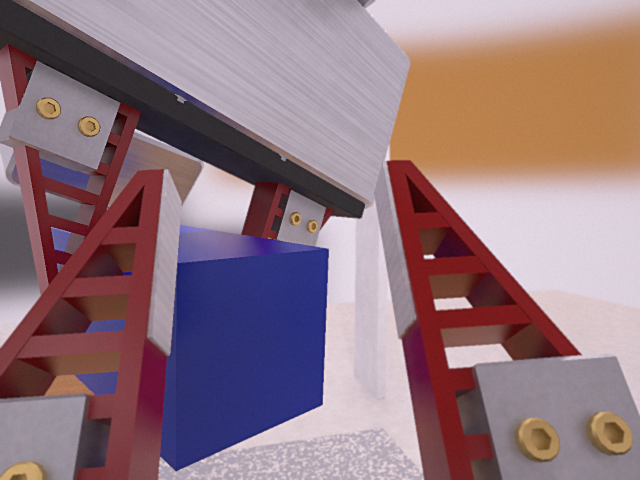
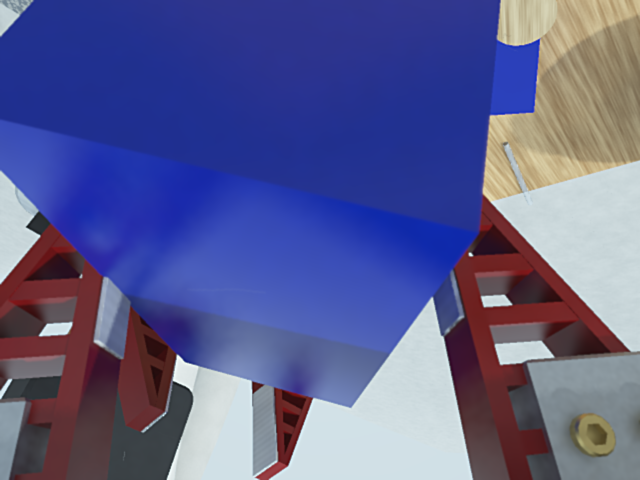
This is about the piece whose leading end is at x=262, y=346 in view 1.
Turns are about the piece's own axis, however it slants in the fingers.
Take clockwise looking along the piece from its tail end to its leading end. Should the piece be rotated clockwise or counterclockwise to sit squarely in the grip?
counterclockwise
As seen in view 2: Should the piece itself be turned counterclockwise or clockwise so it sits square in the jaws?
counterclockwise
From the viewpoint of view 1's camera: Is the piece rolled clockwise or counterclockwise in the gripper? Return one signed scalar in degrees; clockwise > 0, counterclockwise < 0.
-19
